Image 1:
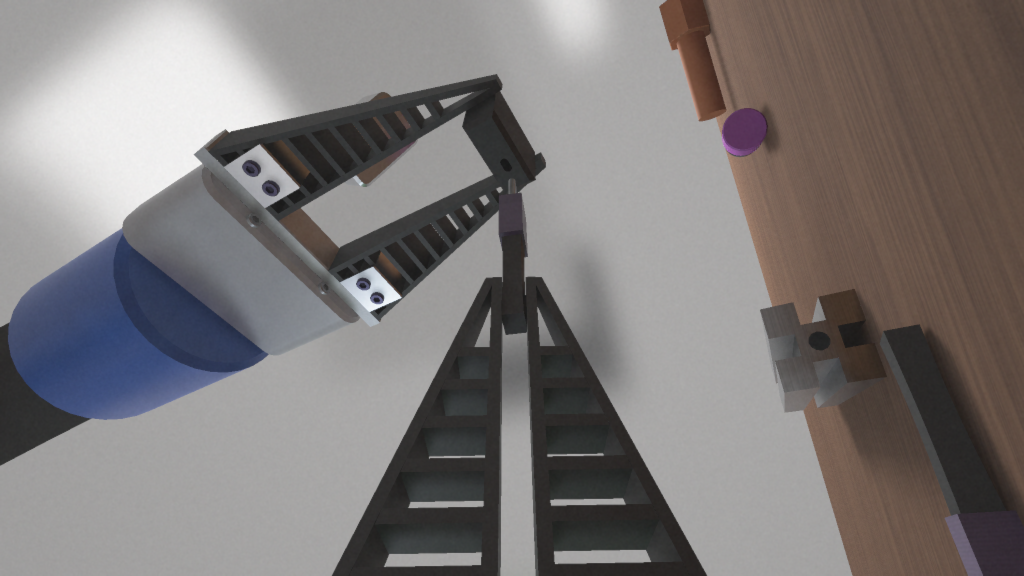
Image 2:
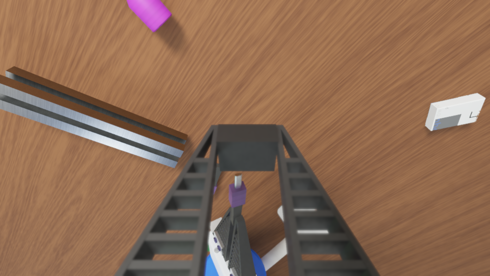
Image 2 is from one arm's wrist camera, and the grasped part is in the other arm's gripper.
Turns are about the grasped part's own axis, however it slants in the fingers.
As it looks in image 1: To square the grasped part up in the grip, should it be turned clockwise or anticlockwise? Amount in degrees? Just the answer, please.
8.4° clockwise
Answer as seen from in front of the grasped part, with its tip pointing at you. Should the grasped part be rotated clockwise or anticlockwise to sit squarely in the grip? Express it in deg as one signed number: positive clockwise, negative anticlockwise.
-8.4
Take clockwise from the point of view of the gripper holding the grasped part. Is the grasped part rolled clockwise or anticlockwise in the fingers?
anticlockwise
